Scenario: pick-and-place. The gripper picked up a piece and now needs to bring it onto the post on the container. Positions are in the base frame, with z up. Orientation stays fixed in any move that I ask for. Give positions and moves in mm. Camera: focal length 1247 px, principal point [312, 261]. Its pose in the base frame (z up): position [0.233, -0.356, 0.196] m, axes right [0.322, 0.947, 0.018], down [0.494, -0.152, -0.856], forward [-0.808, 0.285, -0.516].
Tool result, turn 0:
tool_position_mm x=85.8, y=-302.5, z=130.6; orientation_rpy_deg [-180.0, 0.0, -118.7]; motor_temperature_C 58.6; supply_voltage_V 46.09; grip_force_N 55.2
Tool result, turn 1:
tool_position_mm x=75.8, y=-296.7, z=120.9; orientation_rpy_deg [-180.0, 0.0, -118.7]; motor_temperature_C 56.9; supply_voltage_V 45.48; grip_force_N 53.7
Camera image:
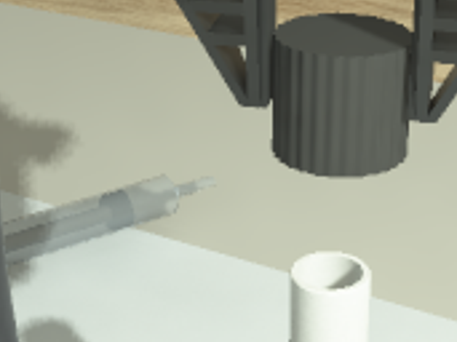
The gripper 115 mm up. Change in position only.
x=0.0, y=0.0, z=115.0
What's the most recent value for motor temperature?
56.9 C
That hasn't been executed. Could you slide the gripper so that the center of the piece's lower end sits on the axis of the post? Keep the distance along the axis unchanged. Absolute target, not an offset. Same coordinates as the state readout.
x=73.9, y=-296.9, z=120.9
